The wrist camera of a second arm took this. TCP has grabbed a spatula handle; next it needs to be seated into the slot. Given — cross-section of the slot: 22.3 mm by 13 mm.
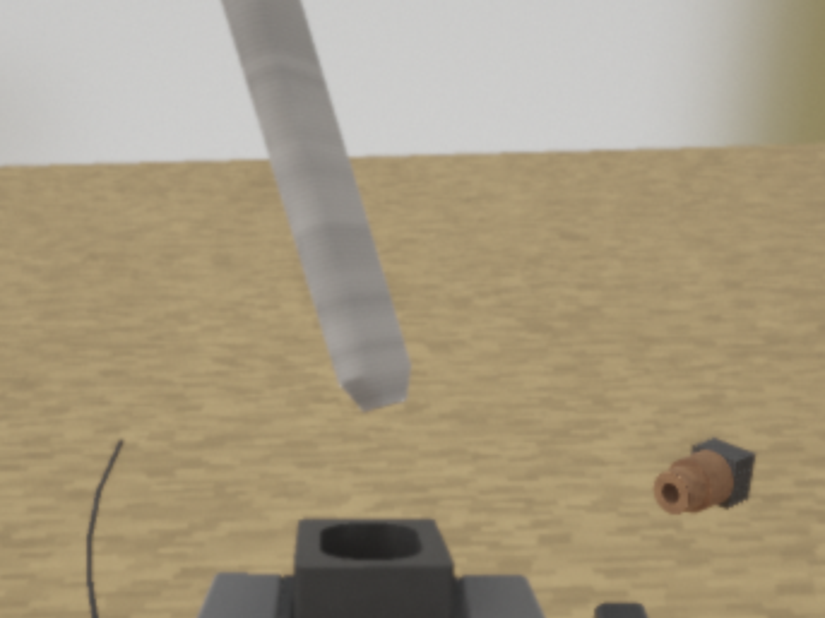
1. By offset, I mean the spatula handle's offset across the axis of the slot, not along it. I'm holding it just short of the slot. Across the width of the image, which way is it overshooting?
To the right.
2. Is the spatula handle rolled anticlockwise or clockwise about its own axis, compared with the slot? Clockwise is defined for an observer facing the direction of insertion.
clockwise
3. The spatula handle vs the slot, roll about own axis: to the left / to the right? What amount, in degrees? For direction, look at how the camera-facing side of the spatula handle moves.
26 degrees left
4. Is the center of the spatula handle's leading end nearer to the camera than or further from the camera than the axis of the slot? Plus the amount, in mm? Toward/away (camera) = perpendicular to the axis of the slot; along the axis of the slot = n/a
5 mm nearer
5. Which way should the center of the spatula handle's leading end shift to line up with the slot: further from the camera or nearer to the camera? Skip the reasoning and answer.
further
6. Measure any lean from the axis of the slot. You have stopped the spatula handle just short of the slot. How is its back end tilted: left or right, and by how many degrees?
Left, 17°
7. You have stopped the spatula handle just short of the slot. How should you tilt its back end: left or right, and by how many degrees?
Right, 17°
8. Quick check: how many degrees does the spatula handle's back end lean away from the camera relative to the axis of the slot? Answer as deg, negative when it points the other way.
7
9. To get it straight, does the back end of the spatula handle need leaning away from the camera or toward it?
Toward the camera
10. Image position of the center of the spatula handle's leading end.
(385, 406)
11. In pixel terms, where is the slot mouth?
(370, 540)
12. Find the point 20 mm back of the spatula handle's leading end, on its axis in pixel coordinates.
(336, 244)
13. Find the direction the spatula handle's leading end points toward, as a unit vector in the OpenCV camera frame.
[0.30, 0.95, 0.11]
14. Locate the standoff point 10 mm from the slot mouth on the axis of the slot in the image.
(370, 463)
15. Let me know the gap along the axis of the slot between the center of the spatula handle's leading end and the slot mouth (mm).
18
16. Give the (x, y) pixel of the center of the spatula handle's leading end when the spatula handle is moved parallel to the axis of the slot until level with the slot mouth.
(384, 549)
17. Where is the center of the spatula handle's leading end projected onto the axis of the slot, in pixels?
(370, 401)
